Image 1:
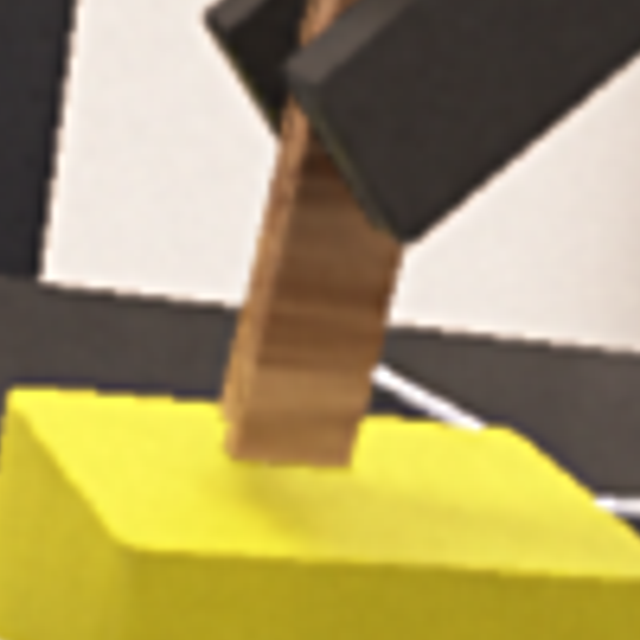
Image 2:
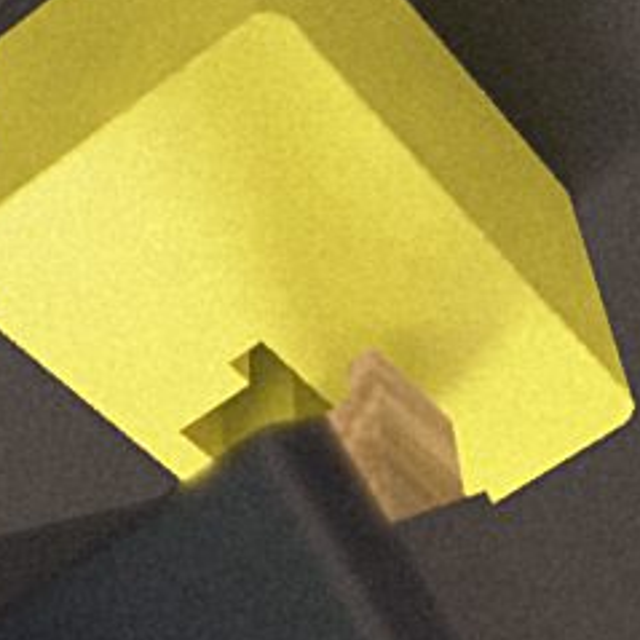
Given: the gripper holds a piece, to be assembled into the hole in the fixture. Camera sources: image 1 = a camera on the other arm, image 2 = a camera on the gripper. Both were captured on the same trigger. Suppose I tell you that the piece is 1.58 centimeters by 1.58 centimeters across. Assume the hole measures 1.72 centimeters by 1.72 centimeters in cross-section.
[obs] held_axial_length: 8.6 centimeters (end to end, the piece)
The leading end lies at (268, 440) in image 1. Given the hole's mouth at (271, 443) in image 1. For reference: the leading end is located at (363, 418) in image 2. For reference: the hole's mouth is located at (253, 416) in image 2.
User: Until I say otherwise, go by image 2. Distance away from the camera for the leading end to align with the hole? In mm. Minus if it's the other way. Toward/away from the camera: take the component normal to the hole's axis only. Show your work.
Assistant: Image 2: leading end at (363, 418), hole at (253, 416)
Image 1: leading end at (268, 440), hole at (271, 443)
Let g be the gap along the axis, d the offset away from image 2's camera, and s the offset to the right in image 2
s ≈ 13.7 mm
In image 2 it looks 0.6 mm out along the axis: 0.64 g + 0.77 d - 0.04 s = 0.6
In image 1 it looks 0.2 mm out along the axis: 0.96 g + 0.06 d - 0.29 s = 0.2
Solving: g = 4.5 mm, d = -2.2 mm
Final answer: 2.2

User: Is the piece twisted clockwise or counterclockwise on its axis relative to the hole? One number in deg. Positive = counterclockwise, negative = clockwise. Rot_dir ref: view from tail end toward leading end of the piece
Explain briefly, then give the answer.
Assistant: Across its leading end, its midline runs from (314, 451) to (413, 384)
Matched to the hole, that would run from (313, 450) to (414, 385)
So it's rolled about 1° counterclockwise
Final answer: 1

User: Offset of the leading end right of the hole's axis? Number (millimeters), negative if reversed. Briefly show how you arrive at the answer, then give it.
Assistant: Leading end at (363, 418), hole at (253, 416)
Gap along the axis ≈ 4.4 mm
Pushed straight in, it lands at (361, 395)
Its miss has a component of 109.2 px right
Scale that way ≈ 8.0 px/mm
Offset = 109.2 / 8.0 = 13.6 mm
Final answer: 13.6

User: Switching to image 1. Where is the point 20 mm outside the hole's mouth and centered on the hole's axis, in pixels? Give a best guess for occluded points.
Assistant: (308, 287)

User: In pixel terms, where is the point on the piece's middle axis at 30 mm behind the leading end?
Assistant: (326, 192)

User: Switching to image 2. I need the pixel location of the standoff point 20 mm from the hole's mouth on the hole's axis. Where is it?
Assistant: (255, 527)

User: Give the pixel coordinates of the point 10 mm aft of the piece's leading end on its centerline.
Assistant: (369, 472)

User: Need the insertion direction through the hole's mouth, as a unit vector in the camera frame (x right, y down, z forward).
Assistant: [-0.12, -0.59, 0.79]

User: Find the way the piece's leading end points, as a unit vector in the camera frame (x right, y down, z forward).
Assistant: [-0.12, -0.59, 0.79]

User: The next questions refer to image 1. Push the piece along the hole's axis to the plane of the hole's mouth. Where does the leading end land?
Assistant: (260, 475)
